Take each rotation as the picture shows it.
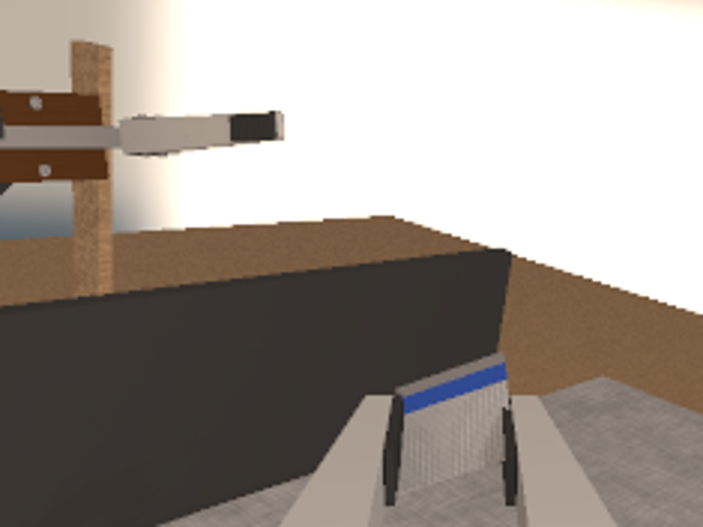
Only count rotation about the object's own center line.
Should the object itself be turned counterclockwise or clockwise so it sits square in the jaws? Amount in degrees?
clockwise, 23°

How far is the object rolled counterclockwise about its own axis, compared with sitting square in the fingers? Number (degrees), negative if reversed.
23
